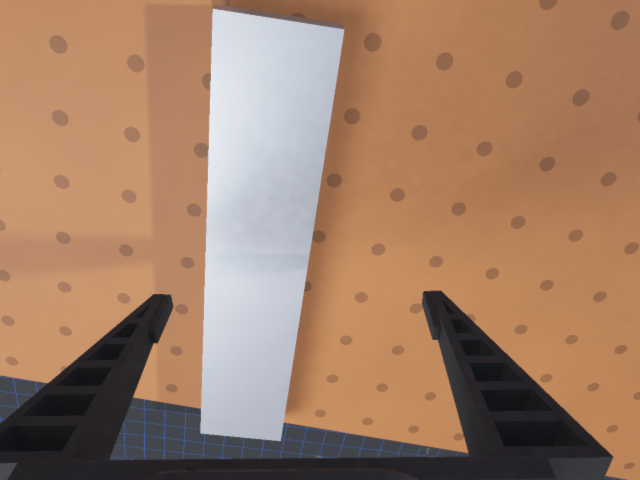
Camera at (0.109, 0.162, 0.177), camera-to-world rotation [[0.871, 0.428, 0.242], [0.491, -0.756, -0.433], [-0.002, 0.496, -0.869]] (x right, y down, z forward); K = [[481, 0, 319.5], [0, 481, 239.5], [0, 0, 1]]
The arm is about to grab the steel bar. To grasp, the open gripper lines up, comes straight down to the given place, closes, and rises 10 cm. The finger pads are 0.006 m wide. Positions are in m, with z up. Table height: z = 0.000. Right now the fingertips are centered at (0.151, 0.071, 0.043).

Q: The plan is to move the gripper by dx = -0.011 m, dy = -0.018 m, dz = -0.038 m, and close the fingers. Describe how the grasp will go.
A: It's held firmly, and lifts cleanly.
